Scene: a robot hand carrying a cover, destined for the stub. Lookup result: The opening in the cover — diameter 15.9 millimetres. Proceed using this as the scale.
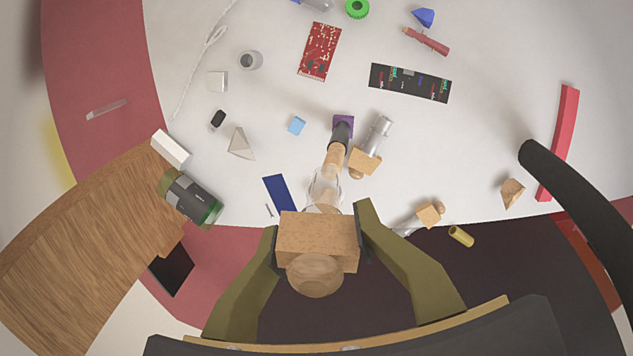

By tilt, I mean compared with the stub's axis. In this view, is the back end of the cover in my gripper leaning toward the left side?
No

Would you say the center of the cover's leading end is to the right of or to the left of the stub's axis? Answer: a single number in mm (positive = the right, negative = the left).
-1.8

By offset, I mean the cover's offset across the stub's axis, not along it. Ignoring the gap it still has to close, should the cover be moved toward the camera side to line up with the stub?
No

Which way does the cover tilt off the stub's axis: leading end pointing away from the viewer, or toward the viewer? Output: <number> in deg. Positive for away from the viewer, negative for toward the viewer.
3

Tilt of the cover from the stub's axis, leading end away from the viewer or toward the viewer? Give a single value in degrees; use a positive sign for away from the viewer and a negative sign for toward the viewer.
3

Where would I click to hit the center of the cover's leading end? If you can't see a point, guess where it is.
(326, 178)

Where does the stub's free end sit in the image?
(330, 172)

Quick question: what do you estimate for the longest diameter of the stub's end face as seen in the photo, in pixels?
21 px

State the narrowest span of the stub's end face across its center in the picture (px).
18 px

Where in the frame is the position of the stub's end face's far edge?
(328, 180)

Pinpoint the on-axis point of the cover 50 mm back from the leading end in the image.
(321, 226)

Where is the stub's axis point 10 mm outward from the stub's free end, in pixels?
(329, 179)

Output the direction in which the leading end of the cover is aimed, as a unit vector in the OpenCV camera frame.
[0.09, -0.45, 0.89]

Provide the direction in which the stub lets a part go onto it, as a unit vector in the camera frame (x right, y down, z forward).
[0.18, -0.48, 0.86]

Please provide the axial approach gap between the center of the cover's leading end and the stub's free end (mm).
13.2 mm

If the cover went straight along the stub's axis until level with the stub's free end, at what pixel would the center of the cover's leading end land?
(329, 169)
